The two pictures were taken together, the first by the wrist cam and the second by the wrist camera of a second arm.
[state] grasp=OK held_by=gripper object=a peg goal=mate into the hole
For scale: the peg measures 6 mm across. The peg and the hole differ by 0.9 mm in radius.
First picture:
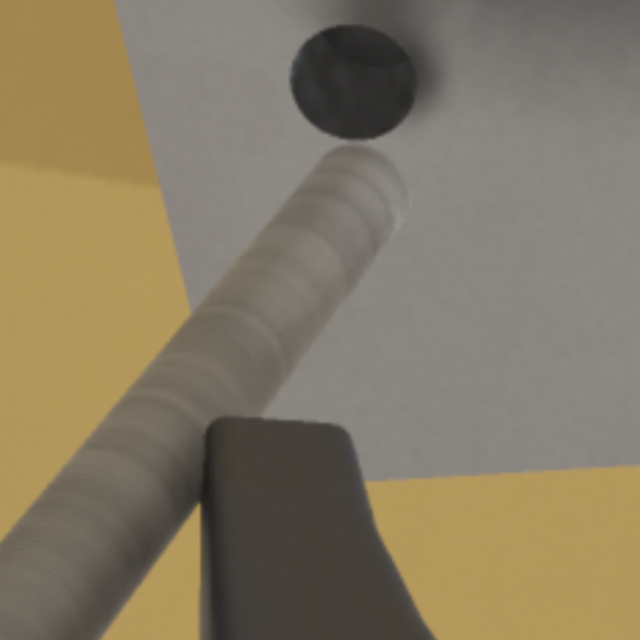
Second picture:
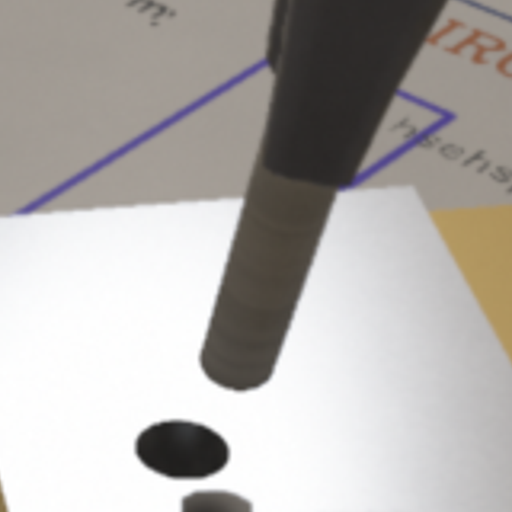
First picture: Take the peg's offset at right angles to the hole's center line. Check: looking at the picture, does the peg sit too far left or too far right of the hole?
Too far right
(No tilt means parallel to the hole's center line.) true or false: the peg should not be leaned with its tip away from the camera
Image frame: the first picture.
false
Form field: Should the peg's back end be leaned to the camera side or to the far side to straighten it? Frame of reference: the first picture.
The back end should be leaned 5° to the camera side.
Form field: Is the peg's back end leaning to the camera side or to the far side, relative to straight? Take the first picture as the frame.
The back end leans 5° to the far side.
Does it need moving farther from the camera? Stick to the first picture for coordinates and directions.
No.
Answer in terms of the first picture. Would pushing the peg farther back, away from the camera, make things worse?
Yes
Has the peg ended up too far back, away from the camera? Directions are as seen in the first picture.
Yes
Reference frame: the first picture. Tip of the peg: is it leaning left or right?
Right.
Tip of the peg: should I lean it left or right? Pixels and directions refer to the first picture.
Left.
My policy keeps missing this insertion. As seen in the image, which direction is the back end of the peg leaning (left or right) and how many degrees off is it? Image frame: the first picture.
Left, 13 degrees
